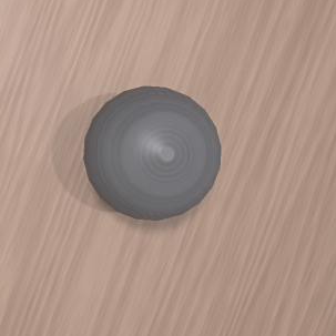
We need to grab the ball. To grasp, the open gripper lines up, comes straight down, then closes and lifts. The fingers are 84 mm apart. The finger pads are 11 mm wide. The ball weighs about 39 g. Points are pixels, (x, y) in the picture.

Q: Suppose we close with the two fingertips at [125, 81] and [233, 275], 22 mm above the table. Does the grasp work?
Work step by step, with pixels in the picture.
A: Way in: clear.
The fingers overlap it by 27 mm from their tips.
Width at the pads: 49 mm
Once gripped, the pads press on it head-on.
Weight: about 39 g
Center of mass: [149, 153], 6 mm horizontally from the middle of where it's gripped
The pads can hold that.
Answer: Yes.
